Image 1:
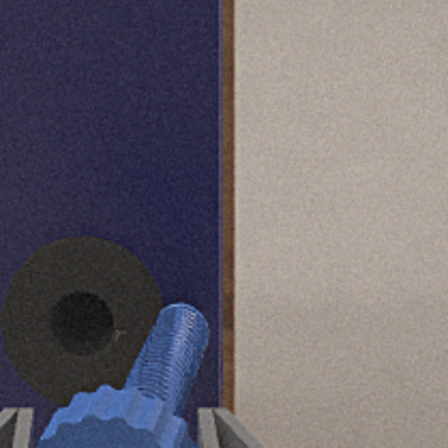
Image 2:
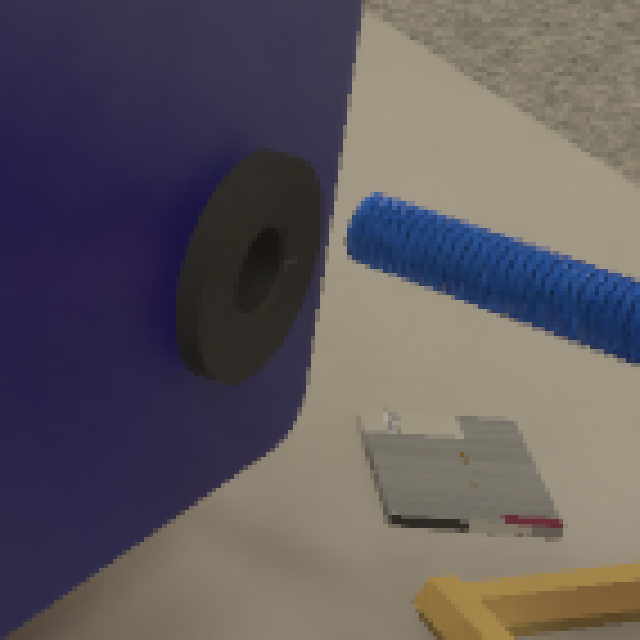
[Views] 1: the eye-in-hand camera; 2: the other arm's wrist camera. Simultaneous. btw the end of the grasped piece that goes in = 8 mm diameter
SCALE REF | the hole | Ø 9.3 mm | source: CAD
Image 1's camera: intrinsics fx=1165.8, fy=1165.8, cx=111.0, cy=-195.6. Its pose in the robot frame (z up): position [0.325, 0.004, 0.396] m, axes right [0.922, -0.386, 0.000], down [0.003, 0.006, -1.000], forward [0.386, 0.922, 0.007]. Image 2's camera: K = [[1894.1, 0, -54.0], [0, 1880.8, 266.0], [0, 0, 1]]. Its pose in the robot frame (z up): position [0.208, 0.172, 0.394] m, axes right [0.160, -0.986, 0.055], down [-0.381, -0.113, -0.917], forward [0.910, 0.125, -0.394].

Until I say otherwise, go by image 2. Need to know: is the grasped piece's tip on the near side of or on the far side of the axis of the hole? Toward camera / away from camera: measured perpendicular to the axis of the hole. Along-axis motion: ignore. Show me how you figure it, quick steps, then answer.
Image 2: leading end at (366, 227), hole at (263, 271)
Image 1: leading end at (182, 329), hole at (82, 325)
Let g be the gap along the axis, d the offset away from image 2's camera, and s the offset downward in image 2
s ≈ -7.6 mm
In image 2 it looks 8.6 mm out along the axis: 0.91 g + 0.42 d + 0.01 s = 8.6
In image 1 it looks 13.7 mm across the axis (right is positive): 0.99 d - 0.1 s = 13.7
Solving: g = 3.5 mm, d = 13.1 mm
Answer: Far side
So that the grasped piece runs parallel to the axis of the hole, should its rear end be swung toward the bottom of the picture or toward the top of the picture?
Up
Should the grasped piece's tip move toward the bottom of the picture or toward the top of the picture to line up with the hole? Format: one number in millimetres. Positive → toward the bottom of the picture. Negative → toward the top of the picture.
7.6
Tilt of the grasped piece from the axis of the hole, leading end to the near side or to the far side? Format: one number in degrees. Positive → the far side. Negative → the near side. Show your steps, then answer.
If it were straight, the grasped piece would be seen about 68° from end-on
It's seen about 61° from end-on
Its rear end leans 68 - 61 = 7° to the near side, so its leading end points to the far side
Answer: 7
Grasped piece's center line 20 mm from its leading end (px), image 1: (153, 397)
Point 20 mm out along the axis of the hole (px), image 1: (60, 393)
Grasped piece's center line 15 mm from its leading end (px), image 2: (491, 271)
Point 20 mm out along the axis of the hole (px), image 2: (447, 331)
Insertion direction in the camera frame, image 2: [-0.78, -0.29, 0.56]
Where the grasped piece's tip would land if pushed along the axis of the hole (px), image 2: (335, 217)
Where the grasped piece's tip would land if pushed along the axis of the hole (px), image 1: (183, 319)
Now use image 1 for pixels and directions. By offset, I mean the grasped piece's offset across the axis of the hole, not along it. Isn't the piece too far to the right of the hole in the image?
Yes
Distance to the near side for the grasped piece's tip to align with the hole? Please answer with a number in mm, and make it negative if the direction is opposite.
-4.9
